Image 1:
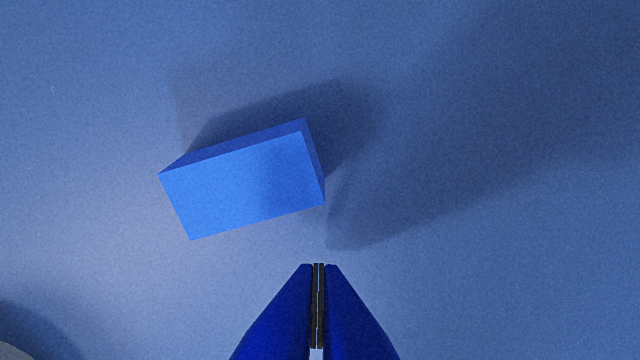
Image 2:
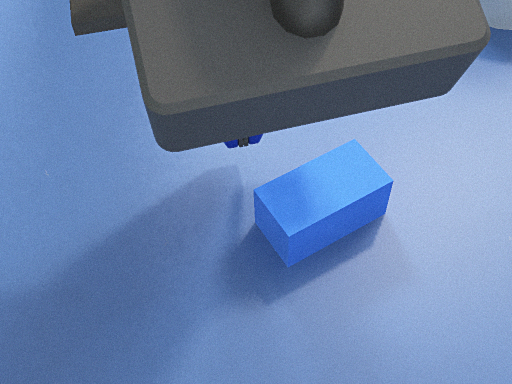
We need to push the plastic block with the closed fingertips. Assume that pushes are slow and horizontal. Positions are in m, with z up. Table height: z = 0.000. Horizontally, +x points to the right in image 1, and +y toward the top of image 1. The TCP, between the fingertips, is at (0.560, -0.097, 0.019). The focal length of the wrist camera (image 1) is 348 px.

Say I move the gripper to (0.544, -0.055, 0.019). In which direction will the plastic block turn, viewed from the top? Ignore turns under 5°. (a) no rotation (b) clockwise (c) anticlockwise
c

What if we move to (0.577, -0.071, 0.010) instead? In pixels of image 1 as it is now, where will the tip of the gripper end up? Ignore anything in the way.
(360, 214)

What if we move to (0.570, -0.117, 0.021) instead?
(340, 325)

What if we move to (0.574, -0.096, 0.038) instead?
(355, 312)
